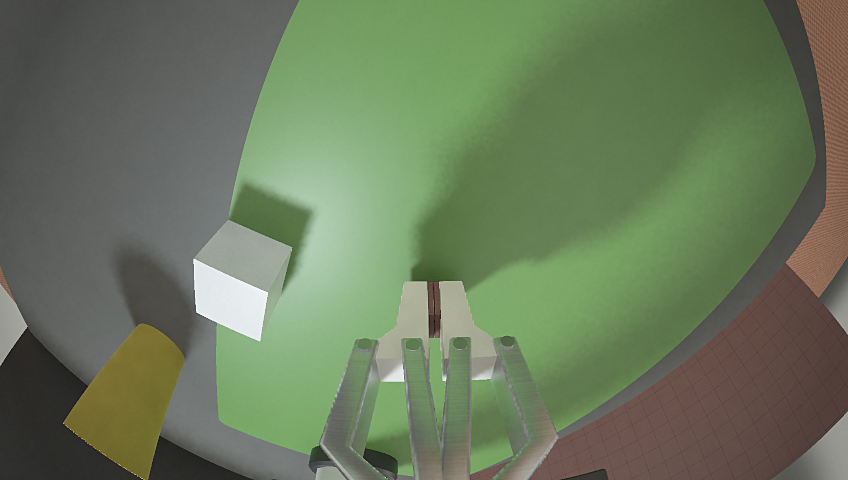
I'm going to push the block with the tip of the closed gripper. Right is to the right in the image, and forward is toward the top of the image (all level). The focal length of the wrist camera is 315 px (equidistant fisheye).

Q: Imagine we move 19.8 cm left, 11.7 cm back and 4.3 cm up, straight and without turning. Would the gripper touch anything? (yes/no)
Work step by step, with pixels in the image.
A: Path of the gripper's tip: (432, 294) to (169, 429)
Height above the table: 0.5 cm to 4.7 cm
After 16.2 cm, a finger hits the cup at (137, 475).
Answer: yes
